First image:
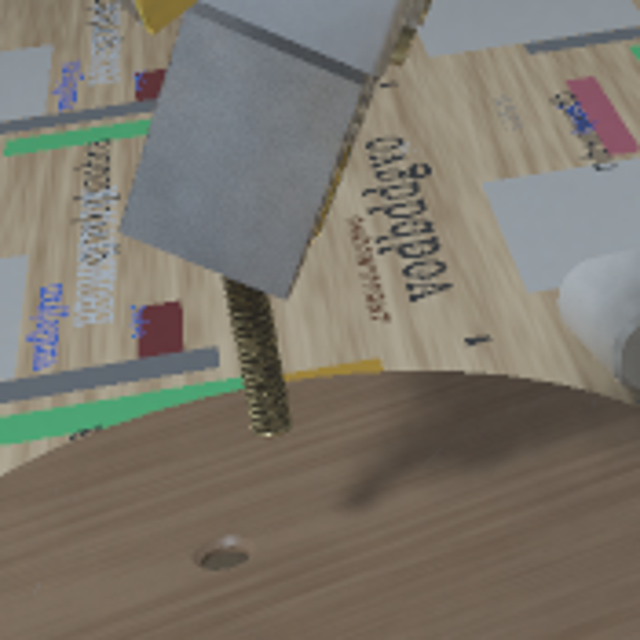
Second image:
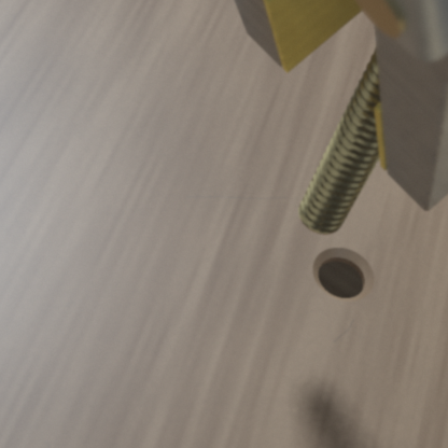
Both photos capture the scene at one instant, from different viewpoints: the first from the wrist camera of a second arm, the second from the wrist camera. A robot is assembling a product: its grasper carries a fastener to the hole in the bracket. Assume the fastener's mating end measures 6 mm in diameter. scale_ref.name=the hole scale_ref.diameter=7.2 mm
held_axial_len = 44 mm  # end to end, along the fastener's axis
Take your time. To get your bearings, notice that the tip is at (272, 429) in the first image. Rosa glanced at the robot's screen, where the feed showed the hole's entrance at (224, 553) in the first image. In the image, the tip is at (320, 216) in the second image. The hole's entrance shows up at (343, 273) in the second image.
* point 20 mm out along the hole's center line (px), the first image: (196, 434)
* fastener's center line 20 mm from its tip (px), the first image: (247, 297)
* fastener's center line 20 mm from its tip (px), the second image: (373, 113)
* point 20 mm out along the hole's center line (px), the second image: (387, 190)
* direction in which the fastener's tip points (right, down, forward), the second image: [-0.36, 0.54, 0.76]
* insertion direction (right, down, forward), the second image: [-0.34, 0.56, 0.75]
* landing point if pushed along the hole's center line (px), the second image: (279, 304)
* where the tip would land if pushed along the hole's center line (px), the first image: (298, 555)
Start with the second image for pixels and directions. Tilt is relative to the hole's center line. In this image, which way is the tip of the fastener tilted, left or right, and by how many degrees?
Left, 2 degrees
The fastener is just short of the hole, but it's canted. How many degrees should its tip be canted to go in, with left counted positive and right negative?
-2°
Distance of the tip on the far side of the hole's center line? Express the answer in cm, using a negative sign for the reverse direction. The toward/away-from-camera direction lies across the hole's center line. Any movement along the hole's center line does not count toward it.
-1.0
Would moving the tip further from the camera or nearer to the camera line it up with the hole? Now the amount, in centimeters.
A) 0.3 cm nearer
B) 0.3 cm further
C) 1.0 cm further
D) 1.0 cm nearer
C
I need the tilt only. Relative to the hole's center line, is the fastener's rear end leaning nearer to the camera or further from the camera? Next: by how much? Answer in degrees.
nearer, 1 degree
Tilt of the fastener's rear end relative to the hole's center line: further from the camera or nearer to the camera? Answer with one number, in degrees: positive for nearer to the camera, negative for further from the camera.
1
